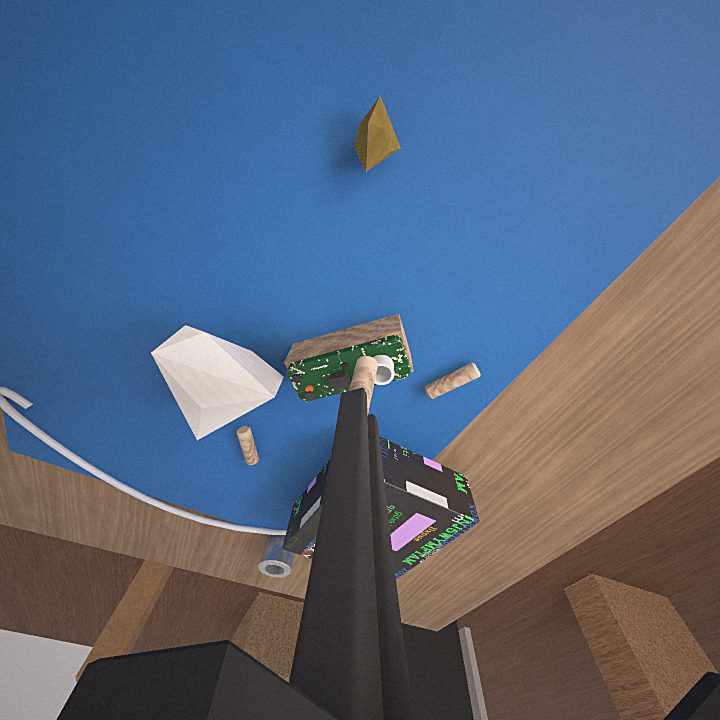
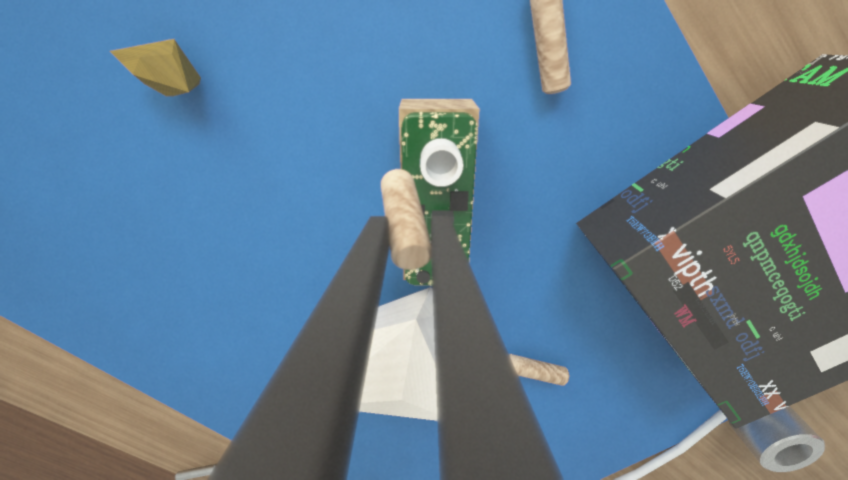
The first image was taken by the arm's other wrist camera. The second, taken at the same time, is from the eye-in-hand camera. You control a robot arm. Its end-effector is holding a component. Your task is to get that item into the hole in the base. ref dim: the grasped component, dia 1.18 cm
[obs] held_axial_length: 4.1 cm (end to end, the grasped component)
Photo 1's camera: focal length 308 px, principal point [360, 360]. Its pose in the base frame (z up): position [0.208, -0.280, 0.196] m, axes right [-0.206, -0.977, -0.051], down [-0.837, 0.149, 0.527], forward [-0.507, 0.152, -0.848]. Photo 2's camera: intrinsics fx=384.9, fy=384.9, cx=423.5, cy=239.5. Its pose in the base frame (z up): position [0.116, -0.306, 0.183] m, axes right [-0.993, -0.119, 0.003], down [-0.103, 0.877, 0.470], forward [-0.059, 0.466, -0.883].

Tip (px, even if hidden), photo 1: [367, 362]
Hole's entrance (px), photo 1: [381, 374]
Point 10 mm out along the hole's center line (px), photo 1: [381, 384]
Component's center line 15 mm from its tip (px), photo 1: [362, 382]
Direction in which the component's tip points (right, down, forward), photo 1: [0.18, -0.69, 0.70]
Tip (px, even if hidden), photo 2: [397, 182]
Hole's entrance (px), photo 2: [441, 166]
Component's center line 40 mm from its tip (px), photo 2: [412, 256]
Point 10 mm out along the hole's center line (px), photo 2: [442, 174]
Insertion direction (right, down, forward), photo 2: [0.00, -0.47, 0.88]
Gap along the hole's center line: 9.4 mm
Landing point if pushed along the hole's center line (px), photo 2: [398, 173]
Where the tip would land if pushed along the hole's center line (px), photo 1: [368, 353]
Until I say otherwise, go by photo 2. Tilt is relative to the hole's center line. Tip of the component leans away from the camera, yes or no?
No
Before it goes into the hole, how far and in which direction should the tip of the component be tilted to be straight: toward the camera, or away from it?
11.1° away from the camera
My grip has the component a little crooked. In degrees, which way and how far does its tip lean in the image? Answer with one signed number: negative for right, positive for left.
9.3°
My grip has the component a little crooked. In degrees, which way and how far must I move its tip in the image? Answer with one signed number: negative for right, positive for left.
-9.3°
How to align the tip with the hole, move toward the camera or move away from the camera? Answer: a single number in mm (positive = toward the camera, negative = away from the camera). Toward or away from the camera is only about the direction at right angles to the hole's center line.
3.4
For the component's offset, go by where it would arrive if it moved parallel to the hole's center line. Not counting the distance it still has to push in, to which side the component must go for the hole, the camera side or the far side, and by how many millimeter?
To the camera side, 3.4 mm.
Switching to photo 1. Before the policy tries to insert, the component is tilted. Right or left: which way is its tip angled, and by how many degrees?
Right, 7.8 degrees
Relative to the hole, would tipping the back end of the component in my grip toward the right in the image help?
Yes
